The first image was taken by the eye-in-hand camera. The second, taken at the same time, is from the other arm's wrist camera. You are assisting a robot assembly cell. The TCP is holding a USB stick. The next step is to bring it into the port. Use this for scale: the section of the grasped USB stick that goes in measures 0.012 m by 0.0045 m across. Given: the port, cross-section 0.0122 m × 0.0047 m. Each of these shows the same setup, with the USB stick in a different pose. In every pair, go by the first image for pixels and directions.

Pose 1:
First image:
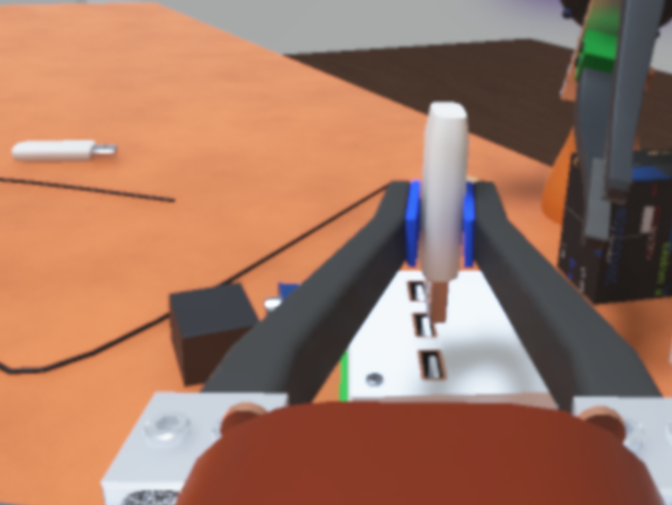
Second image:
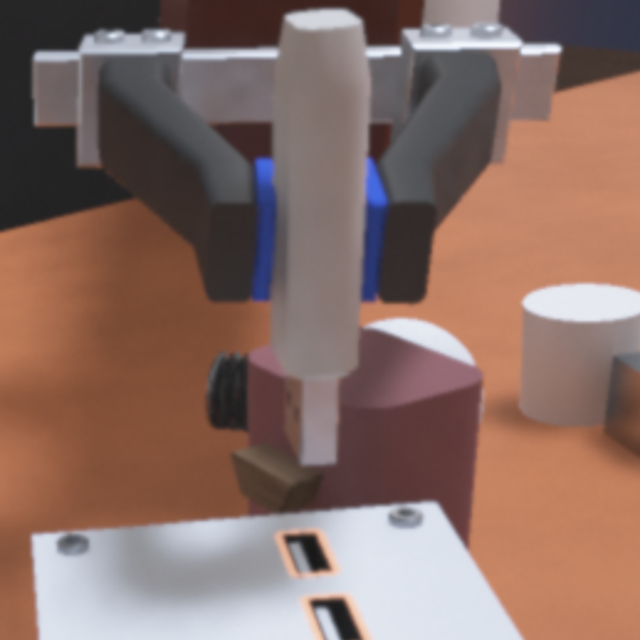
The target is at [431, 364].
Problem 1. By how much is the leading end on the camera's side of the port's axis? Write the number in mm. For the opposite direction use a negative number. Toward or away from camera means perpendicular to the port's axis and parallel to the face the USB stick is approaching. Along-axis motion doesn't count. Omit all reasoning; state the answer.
0.0
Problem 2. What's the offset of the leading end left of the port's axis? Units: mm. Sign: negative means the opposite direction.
0.0
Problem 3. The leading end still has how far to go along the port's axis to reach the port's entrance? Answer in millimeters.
15.2 mm

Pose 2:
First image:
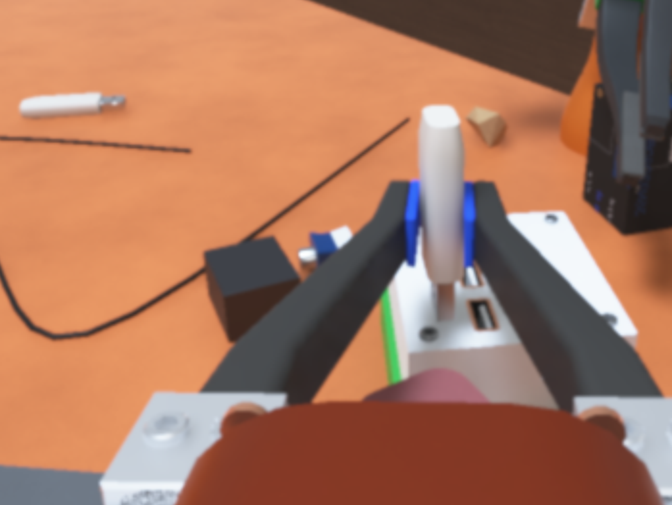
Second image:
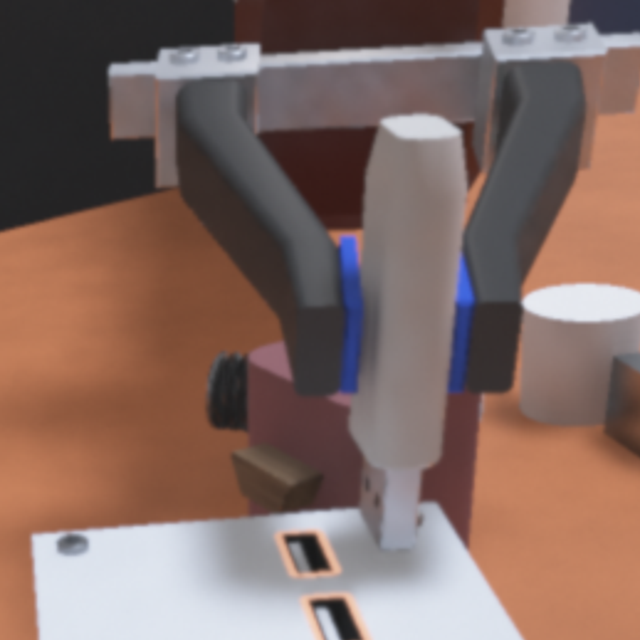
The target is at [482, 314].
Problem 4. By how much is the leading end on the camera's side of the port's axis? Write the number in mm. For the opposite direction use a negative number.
1.3
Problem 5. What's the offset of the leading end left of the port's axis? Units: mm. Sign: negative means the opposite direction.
10.2
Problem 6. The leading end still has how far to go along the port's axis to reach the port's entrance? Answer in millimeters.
2.6 mm

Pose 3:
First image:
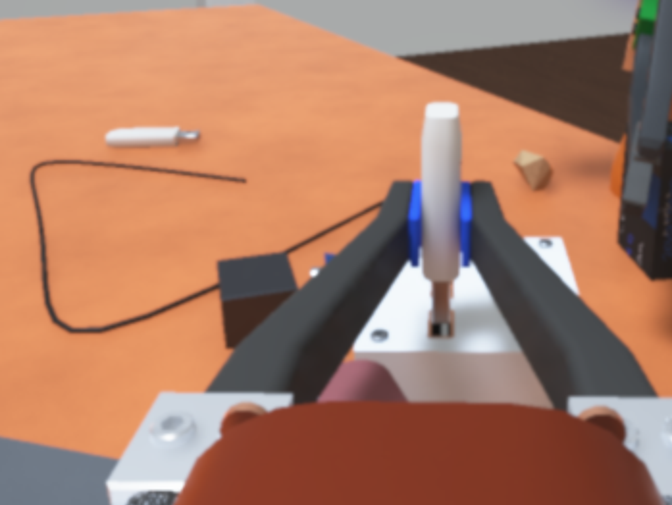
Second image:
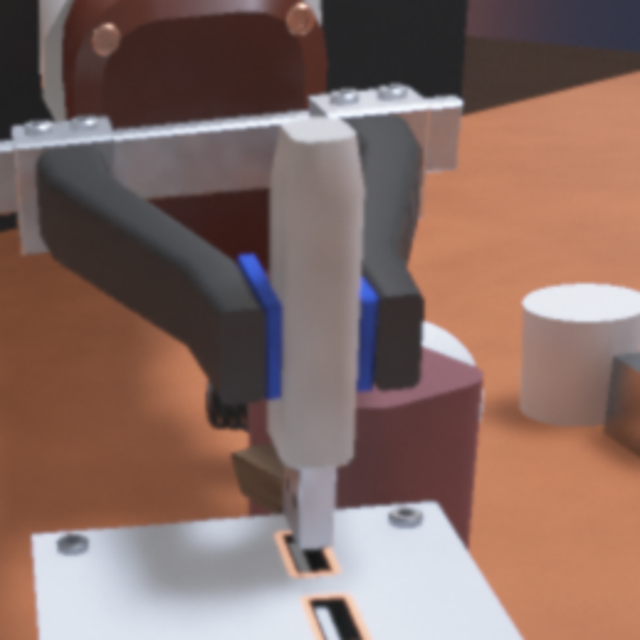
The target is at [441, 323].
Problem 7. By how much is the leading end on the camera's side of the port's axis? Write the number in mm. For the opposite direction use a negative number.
0.0
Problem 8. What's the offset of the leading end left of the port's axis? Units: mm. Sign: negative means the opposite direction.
0.0
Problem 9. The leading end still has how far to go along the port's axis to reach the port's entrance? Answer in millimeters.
3.4 mm

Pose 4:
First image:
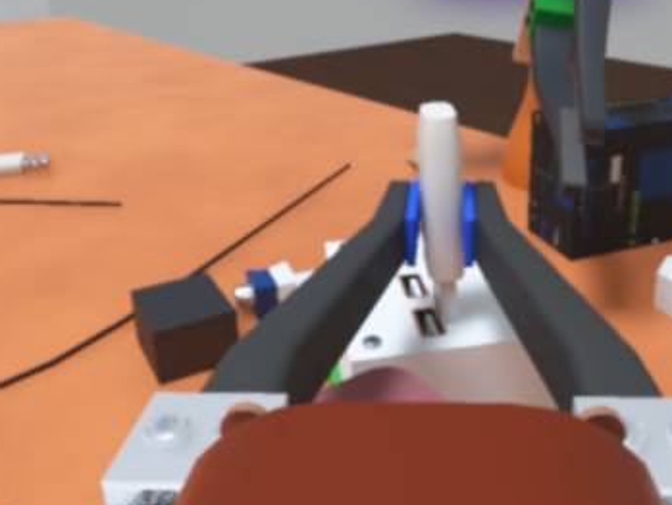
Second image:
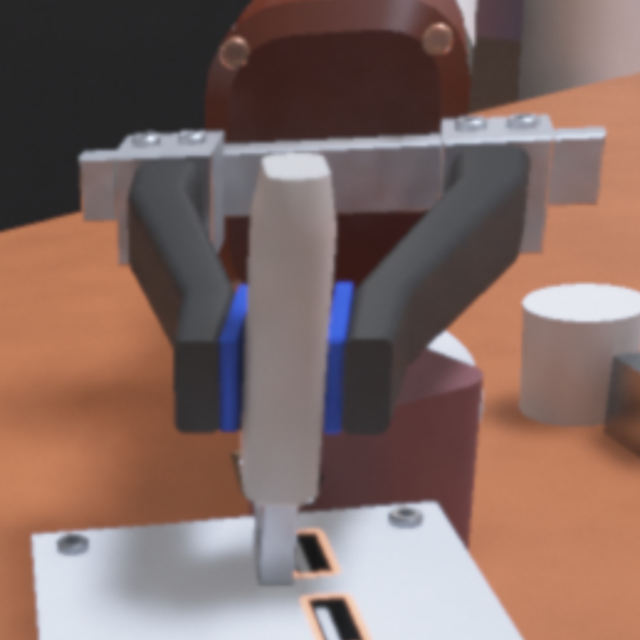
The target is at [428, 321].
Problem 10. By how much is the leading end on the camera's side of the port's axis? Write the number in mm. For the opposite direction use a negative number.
-4.6
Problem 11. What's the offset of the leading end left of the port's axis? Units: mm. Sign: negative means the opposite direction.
-4.2
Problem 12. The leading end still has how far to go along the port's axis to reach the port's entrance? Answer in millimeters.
0.3 mm
